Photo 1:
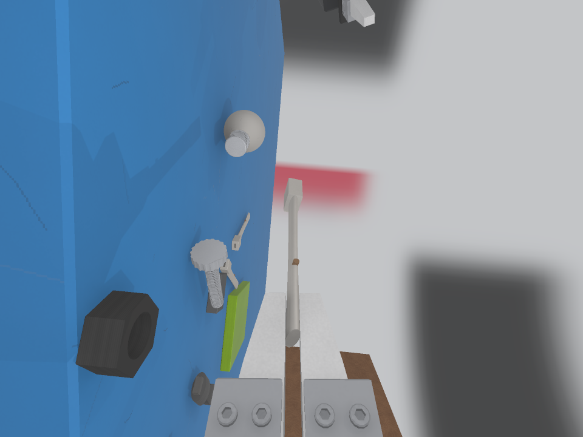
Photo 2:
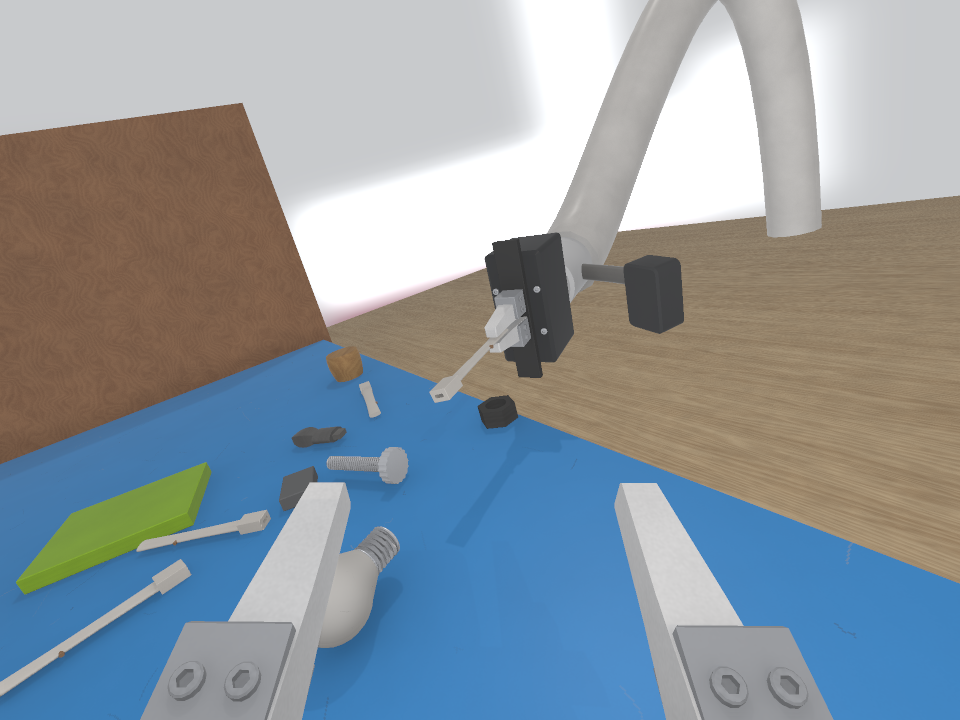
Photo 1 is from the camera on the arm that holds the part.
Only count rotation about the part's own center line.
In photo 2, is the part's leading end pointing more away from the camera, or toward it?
Toward

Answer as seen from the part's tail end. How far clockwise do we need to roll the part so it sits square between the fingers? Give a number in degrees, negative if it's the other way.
-14

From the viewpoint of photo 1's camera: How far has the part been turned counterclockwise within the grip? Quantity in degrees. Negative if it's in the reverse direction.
-14
